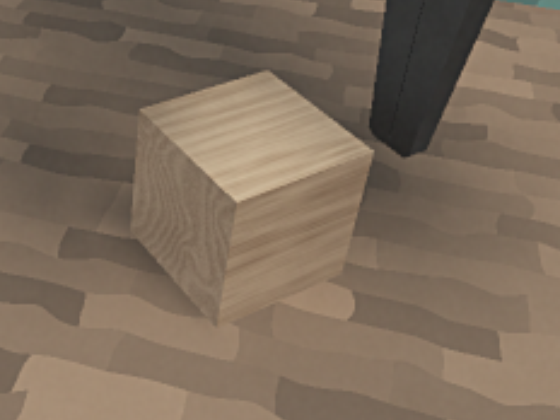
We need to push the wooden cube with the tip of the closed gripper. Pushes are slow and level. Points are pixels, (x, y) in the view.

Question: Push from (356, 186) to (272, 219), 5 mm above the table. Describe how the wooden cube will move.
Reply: It slides along with almost no turn.
